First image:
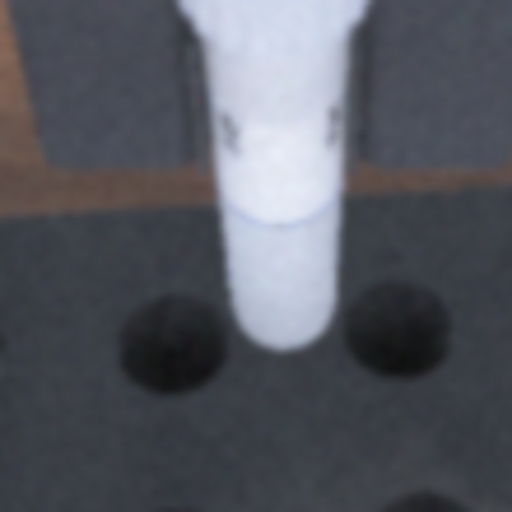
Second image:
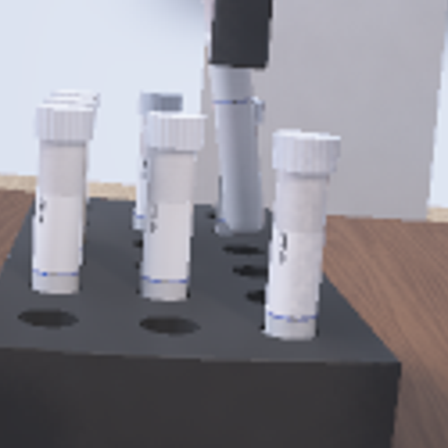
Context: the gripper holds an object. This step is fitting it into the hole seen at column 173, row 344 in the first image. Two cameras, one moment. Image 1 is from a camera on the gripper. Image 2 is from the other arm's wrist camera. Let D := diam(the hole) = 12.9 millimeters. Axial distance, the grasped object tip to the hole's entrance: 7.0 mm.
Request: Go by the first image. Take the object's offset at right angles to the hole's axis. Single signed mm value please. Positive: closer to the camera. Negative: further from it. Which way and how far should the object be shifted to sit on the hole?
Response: -1.5
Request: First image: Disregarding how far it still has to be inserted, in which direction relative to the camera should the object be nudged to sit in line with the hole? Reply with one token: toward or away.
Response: away
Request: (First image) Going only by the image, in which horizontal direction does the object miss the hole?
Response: Rightward
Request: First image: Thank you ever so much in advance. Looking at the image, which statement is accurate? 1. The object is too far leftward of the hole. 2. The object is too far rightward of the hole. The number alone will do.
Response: 2
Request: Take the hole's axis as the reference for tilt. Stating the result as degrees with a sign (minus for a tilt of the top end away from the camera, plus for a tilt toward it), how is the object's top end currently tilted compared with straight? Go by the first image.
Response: +11°
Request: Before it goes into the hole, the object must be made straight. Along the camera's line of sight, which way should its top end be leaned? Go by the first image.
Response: Away from the camera
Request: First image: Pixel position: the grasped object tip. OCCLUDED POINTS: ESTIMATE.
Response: [284, 313]
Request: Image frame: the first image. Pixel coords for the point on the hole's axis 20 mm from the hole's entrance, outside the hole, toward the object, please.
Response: [159, 249]
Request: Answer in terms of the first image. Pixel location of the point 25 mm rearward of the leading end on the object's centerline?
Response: [281, 225]
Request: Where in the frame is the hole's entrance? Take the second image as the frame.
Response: [243, 250]
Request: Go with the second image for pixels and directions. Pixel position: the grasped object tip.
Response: [247, 235]
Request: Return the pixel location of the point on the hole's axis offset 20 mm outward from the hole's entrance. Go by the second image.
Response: [248, 183]
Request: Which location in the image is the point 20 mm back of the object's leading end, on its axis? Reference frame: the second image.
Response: [240, 165]
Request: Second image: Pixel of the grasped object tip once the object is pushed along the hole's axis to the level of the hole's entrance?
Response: [245, 260]
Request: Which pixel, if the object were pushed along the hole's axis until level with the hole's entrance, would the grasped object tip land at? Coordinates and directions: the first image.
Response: [284, 344]
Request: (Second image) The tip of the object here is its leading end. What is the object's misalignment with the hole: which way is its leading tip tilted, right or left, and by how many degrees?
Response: Right, 11 degrees
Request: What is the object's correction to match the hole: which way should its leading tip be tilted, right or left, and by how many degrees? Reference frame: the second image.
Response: Left, 11 degrees
